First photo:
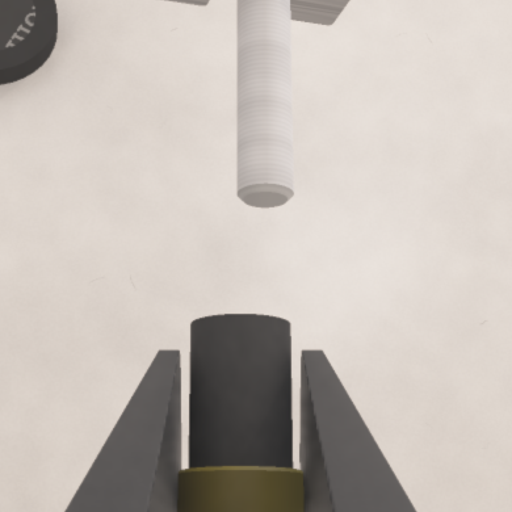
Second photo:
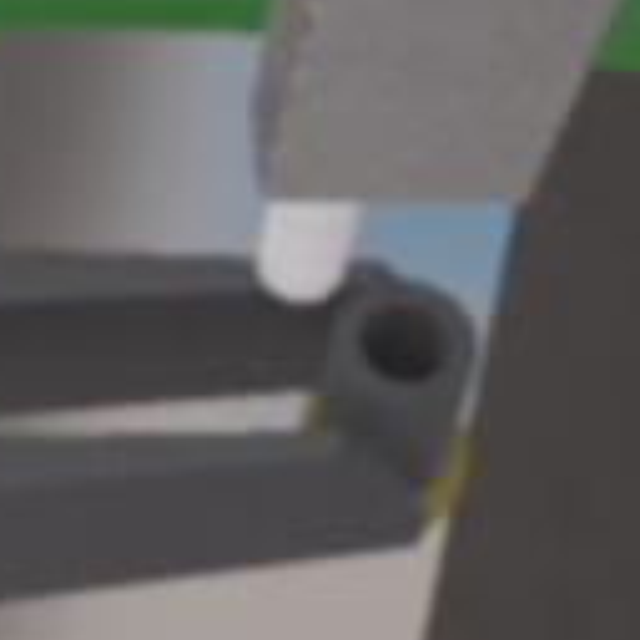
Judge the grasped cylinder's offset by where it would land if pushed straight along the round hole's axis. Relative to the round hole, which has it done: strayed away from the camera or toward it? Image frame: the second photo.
toward
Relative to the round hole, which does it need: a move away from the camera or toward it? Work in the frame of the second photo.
away
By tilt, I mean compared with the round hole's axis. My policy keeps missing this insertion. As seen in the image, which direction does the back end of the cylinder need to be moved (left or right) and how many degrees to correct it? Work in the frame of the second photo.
Left, 2 degrees
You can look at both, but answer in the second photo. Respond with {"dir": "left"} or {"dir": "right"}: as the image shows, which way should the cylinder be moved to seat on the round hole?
{"dir": "right"}
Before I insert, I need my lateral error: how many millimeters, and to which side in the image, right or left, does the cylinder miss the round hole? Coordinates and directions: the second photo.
10 mm, left
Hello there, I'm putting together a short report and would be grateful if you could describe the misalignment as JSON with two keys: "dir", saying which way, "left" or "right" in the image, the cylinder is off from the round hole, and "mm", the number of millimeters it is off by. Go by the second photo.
{"dir": "left", "mm": 10}
